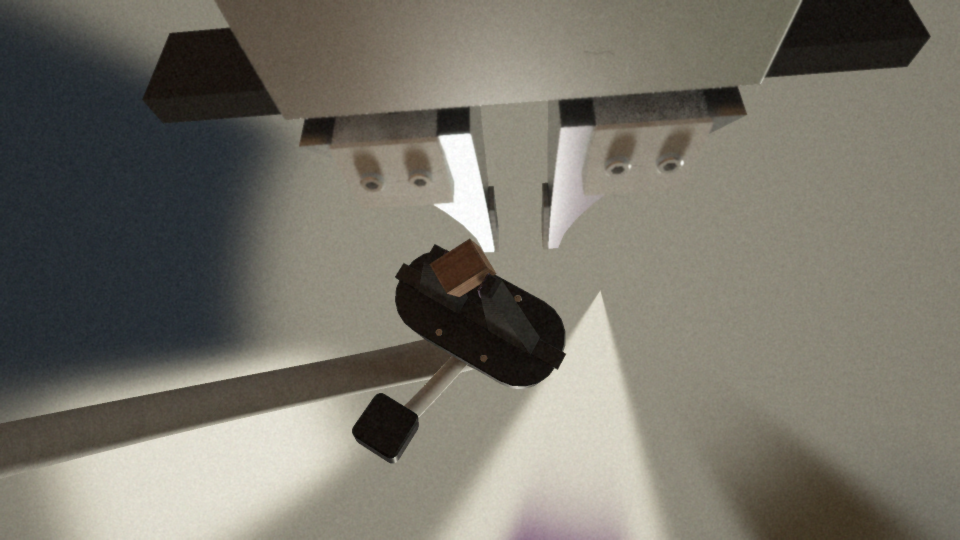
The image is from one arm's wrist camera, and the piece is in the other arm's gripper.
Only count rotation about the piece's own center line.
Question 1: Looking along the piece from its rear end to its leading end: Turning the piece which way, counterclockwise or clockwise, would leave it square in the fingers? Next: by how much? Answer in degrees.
clockwise, 29.7 degrees

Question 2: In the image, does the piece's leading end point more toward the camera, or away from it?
toward

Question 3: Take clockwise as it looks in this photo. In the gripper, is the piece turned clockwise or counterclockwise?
clockwise
